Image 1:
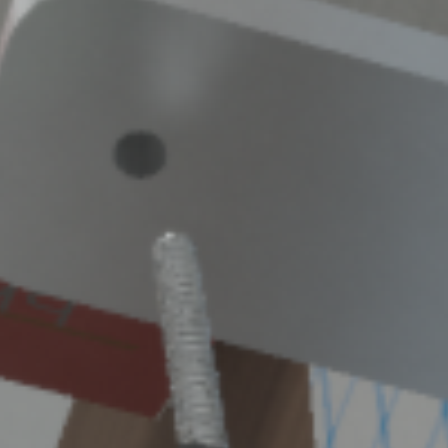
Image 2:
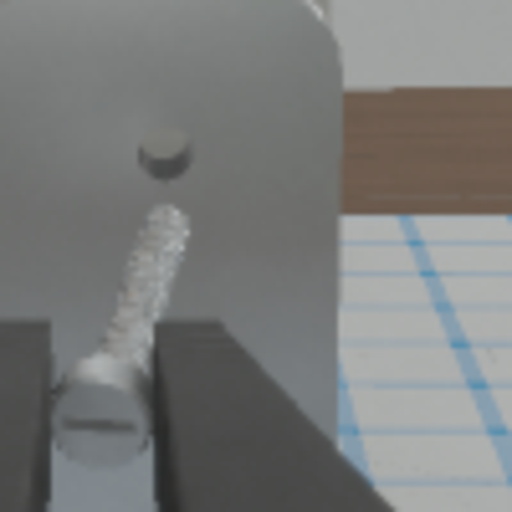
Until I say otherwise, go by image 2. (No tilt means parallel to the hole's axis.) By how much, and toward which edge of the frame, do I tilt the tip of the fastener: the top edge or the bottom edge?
10° toward the bottom edge

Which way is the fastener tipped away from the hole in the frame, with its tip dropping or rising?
rising

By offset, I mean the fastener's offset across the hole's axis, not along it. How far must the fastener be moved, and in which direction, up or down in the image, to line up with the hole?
3 mm up

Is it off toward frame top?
No

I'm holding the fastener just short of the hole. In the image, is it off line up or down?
down

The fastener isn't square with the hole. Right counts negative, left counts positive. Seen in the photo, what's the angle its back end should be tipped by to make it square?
-9°
